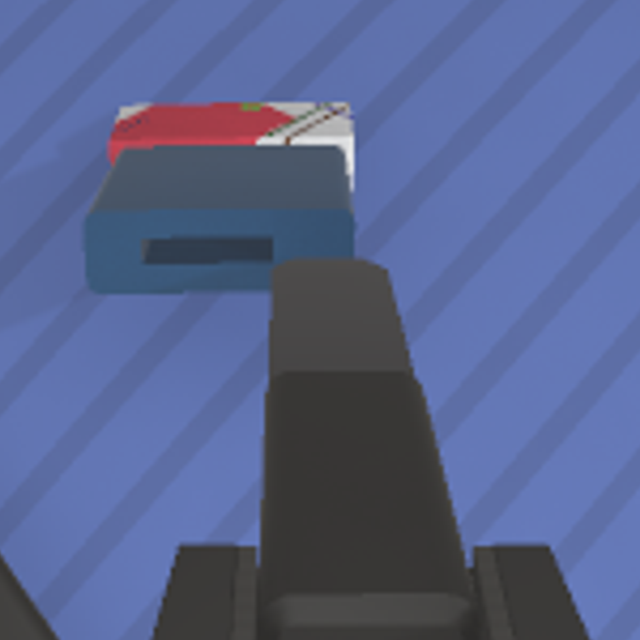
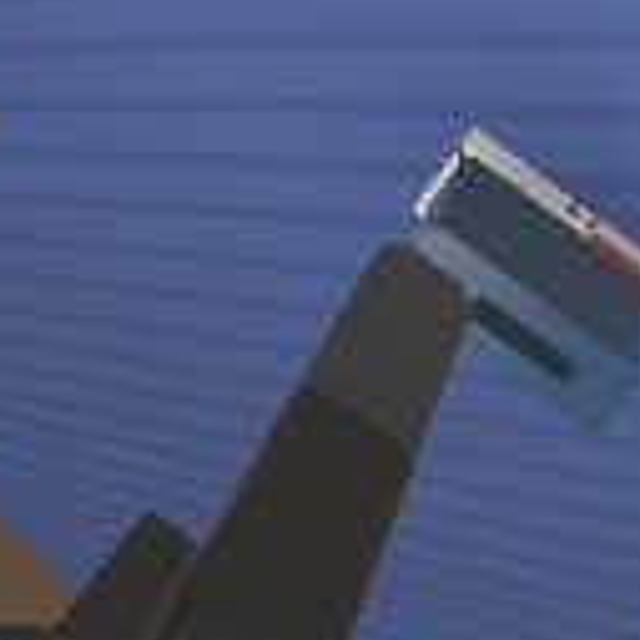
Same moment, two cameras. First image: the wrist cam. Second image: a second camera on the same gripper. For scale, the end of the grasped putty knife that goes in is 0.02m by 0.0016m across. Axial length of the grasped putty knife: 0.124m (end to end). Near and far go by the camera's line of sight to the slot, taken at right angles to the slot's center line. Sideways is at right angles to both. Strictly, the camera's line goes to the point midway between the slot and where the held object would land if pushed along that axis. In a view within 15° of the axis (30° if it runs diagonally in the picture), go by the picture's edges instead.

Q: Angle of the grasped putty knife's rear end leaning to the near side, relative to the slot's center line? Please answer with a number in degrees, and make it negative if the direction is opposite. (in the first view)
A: +2.8
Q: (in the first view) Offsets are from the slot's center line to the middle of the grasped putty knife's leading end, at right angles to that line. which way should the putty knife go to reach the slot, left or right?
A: left
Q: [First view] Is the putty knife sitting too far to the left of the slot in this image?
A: No
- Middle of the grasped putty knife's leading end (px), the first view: [328, 260]
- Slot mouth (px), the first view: [206, 250]
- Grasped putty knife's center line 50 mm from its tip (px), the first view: [339, 359]
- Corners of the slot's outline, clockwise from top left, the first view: [140, 238], [272, 236], [272, 263], [142, 264]
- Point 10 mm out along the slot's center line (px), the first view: [203, 269]
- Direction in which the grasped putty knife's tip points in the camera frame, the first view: [-0.01, -0.56, 0.83]
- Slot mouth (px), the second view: [523, 340]
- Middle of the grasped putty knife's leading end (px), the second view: [433, 264]
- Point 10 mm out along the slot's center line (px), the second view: [518, 362]
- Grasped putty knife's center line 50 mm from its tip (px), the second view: [371, 389]
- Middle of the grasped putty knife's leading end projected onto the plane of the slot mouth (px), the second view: [433, 264]
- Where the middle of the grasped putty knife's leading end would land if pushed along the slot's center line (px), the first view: [328, 259]
